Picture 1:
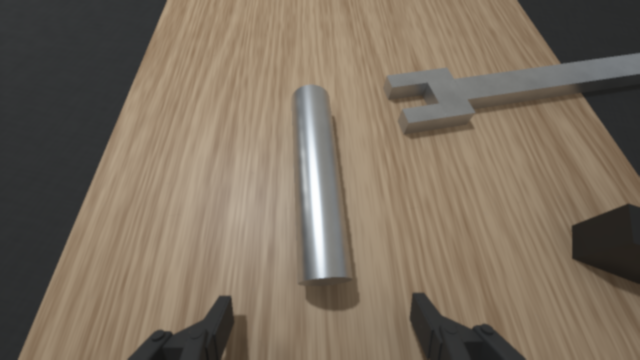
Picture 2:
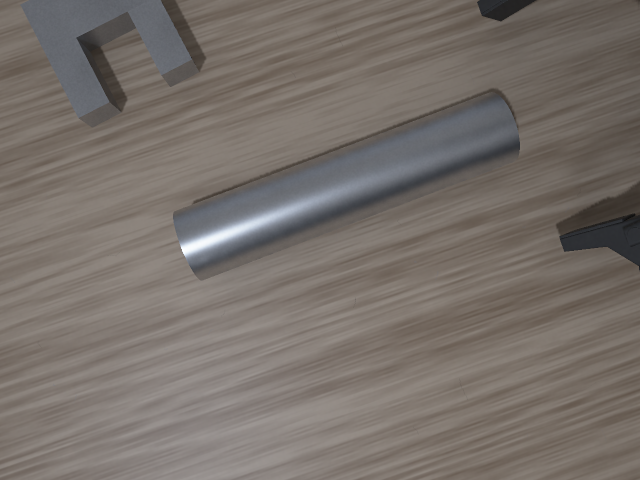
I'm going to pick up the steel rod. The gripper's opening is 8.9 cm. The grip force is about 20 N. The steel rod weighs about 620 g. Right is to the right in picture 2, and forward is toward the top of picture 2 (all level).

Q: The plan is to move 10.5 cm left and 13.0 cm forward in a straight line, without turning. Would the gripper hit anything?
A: Yes.
